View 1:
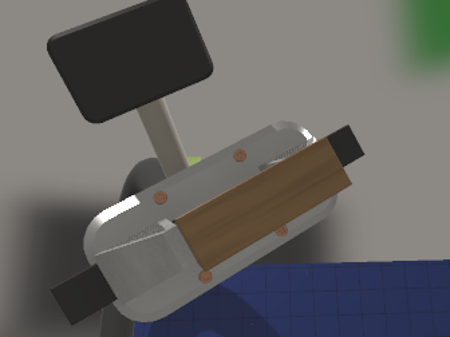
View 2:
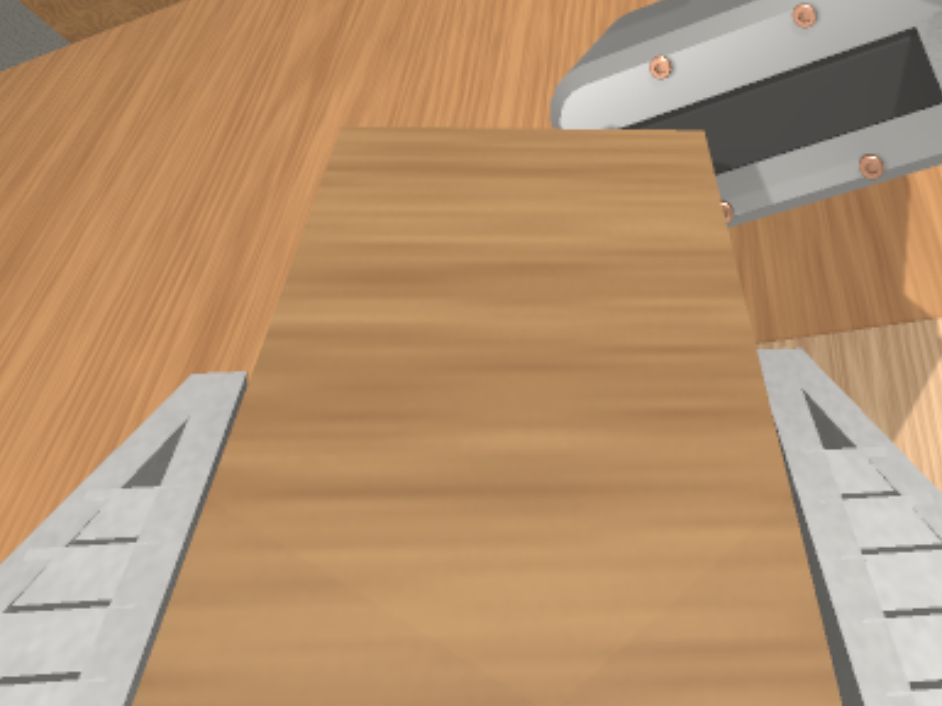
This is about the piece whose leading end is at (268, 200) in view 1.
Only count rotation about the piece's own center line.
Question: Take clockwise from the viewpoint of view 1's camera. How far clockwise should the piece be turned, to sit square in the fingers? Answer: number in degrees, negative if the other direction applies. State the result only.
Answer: 0

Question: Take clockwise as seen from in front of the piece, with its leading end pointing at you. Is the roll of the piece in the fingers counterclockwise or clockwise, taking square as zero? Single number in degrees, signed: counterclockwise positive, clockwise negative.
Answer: 0
